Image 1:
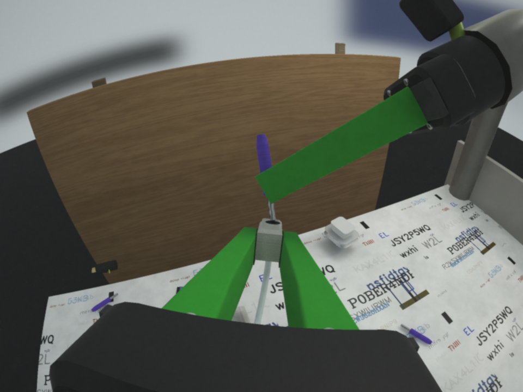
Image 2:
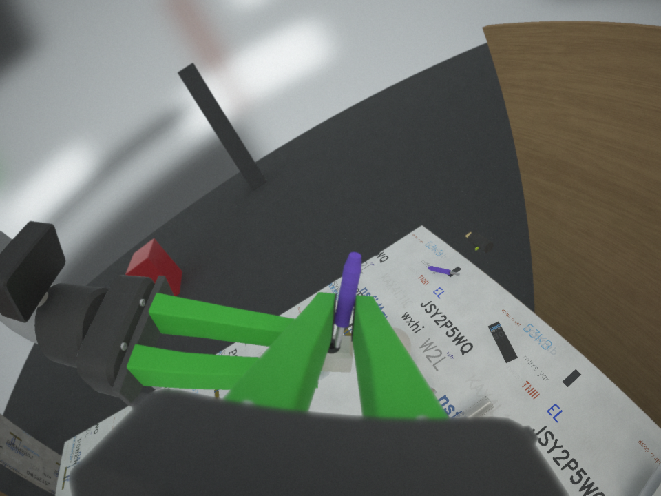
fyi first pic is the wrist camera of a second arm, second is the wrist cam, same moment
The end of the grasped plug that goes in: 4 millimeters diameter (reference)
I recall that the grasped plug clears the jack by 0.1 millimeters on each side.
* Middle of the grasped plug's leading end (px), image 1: [273, 220]
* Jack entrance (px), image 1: [272, 222]
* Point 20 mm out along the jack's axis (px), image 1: [275, 193]
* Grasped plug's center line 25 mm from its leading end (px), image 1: [268, 184]
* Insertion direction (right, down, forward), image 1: [-0.09, 0.98, 0.16]
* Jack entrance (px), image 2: [331, 346]
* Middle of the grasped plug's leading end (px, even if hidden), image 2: [336, 345]
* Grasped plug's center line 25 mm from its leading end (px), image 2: [343, 312]
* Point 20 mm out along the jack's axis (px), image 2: [332, 326]
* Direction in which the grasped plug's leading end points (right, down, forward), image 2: [-0.13, 0.85, 0.50]
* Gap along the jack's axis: 0.5 mm
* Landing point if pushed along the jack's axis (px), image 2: [336, 346]
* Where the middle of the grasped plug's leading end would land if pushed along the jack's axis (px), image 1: [273, 221]

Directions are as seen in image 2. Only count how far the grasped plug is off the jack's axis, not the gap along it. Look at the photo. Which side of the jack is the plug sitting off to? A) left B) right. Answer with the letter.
B

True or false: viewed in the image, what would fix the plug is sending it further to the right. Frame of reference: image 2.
False

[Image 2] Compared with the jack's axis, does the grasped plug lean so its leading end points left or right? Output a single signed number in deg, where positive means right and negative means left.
-5.9

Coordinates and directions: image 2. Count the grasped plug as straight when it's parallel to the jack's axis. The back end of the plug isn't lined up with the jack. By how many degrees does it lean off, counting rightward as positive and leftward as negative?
+5.9°

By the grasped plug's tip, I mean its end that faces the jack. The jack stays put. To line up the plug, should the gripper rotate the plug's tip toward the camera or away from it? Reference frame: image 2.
Rotate the tip 13.9° away from the camera.
